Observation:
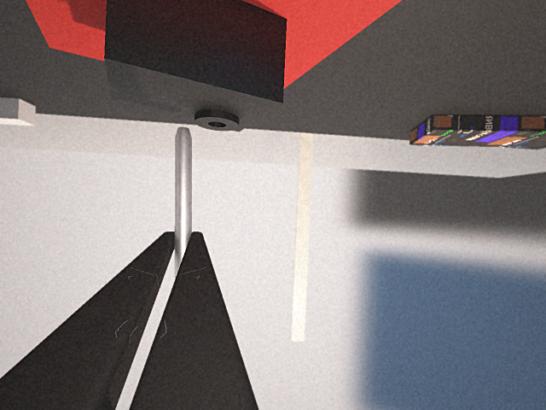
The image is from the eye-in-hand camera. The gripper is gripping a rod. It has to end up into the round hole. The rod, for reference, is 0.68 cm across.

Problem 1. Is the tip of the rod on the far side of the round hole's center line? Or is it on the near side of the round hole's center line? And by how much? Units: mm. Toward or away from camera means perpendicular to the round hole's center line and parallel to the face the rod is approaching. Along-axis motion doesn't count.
2.0 mm to the near side
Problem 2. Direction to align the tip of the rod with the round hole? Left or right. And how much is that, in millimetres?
13.6 mm right
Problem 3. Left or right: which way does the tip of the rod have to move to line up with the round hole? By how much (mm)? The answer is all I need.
13.6 mm right
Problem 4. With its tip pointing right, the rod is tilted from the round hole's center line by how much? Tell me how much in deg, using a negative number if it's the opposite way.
-2
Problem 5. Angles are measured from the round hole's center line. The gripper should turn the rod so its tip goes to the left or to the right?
So the tip goes to the right.
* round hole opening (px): (217, 124)
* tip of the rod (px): (183, 128)
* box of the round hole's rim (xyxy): [208, 121, 226, 127]
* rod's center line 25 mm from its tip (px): (183, 189)
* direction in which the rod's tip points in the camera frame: [0.01, -1.00, -0.01]
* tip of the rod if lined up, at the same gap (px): (216, 133)
